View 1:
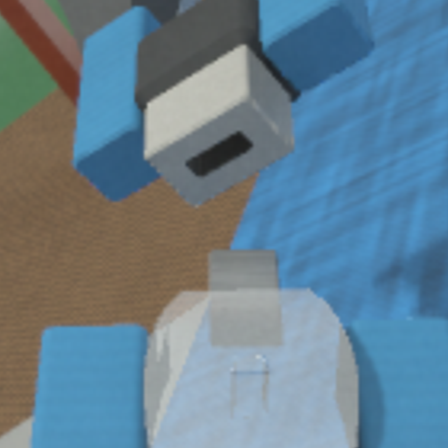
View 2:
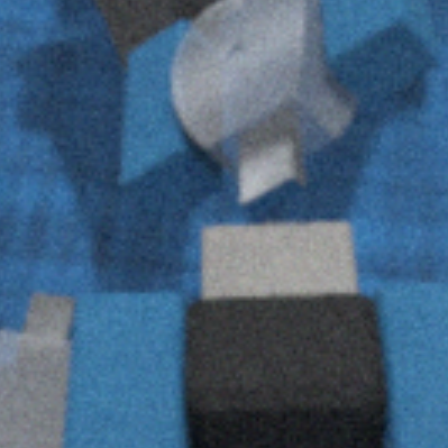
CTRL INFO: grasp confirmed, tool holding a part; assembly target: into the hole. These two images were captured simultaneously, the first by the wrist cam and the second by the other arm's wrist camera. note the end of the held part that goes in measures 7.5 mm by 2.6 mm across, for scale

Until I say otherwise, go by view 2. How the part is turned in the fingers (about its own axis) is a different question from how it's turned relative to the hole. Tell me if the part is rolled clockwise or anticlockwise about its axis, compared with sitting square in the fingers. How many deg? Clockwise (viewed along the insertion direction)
0°
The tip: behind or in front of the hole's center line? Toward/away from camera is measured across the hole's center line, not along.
Behind
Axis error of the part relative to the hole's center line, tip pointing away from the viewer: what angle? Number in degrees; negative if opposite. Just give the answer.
0
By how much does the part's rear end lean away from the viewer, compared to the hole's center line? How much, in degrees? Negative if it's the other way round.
0
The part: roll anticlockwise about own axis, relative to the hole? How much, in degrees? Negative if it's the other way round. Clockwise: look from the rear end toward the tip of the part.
-35
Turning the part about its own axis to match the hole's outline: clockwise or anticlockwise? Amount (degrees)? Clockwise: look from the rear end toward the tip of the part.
Anticlockwise, 35°
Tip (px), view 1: (242, 257)
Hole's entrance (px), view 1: (219, 155)
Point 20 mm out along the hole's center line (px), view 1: (222, 274)
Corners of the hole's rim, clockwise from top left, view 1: (184, 162), (239, 130), (254, 147), (199, 178)
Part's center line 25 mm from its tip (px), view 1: (250, 434)
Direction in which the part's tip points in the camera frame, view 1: [0.02, -0.70, 0.71]
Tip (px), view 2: (272, 197)
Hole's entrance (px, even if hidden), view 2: (276, 257)
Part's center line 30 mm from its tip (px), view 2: (264, 39)
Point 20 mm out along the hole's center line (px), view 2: (269, 133)
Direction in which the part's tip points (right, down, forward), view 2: [-0.01, 0.71, -0.70]
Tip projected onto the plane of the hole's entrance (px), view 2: (277, 285)
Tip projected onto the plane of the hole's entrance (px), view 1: (239, 177)
